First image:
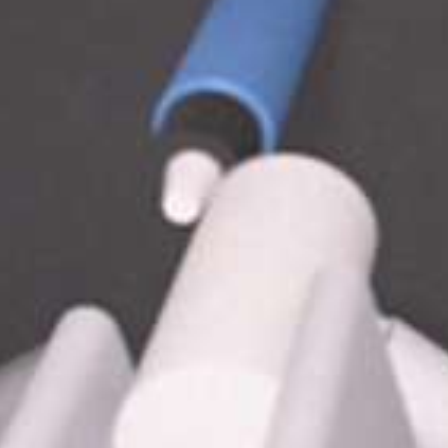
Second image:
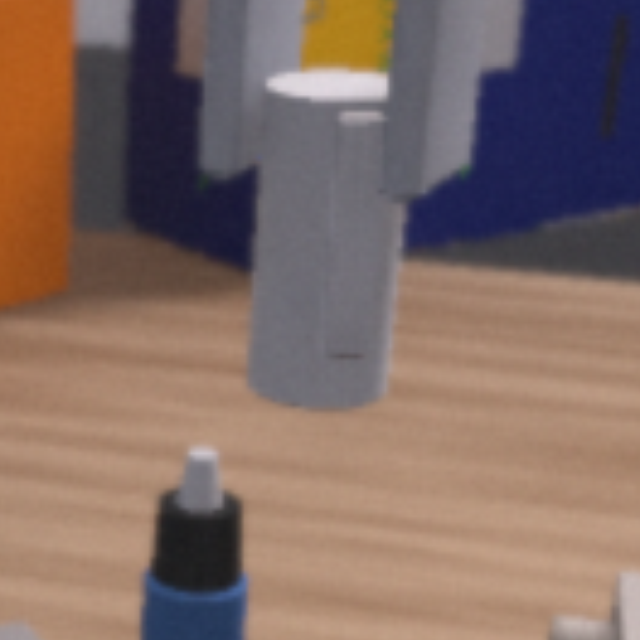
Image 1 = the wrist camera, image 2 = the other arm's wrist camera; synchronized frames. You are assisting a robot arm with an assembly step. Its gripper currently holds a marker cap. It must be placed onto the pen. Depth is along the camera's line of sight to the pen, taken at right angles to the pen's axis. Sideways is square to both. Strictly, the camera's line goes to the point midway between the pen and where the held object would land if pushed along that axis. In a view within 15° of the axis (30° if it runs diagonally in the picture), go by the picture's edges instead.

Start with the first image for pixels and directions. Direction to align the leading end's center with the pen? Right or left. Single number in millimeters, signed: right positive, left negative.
-9.1
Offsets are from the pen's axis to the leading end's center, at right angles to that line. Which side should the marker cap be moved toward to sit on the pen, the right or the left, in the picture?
left
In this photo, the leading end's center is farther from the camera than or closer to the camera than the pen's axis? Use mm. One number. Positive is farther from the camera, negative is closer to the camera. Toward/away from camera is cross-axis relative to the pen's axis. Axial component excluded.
-7.1
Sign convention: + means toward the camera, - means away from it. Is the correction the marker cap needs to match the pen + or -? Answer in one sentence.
The correction is -.
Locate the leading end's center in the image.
(291, 230)
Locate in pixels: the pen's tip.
(181, 206)
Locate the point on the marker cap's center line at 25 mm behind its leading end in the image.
(234, 409)
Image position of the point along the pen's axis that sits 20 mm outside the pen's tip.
(125, 331)
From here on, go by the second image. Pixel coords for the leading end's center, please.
(316, 386)
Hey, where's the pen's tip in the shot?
(202, 453)
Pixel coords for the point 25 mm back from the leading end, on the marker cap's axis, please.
(336, 137)
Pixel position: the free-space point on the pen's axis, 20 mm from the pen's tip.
(212, 267)
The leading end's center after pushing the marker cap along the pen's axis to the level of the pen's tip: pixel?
(309, 473)
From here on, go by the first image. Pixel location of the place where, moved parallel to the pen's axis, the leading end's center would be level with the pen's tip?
(308, 177)
